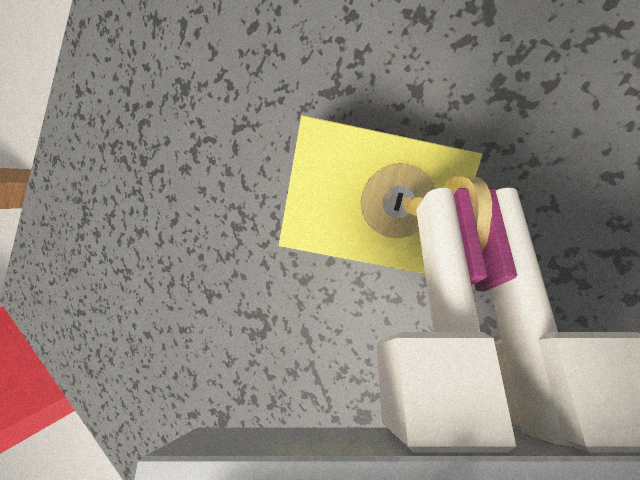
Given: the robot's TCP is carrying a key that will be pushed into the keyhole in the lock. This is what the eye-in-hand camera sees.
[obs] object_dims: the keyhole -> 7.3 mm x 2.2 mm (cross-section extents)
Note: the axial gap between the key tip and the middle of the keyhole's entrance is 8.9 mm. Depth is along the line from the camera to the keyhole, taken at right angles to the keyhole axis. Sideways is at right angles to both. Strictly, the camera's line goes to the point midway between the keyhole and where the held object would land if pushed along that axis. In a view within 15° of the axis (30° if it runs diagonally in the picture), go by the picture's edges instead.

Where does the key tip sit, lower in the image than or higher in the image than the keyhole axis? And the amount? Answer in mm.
1.4 mm higher
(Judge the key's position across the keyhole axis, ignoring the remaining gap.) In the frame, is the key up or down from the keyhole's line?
It's up from the line in the frame.
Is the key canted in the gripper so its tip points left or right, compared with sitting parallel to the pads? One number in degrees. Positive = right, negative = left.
-3
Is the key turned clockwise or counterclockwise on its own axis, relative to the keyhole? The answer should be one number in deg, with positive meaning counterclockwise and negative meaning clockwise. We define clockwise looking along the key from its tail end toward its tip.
11
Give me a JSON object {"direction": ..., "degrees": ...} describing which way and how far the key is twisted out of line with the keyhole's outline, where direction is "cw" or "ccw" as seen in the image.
{"direction": "ccw", "degrees": 11}
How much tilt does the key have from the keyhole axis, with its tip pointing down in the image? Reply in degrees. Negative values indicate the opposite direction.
2
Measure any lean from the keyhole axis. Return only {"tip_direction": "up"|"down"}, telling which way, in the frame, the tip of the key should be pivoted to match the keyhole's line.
{"tip_direction": "up"}
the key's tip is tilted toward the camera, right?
yes
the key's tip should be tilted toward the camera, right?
no
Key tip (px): (405, 200)
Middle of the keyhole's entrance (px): (398, 201)
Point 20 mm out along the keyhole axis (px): (414, 209)
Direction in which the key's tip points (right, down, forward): [-0.05, -0.22, 0.97]
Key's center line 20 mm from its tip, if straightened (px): (423, 208)
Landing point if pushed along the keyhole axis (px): (399, 198)
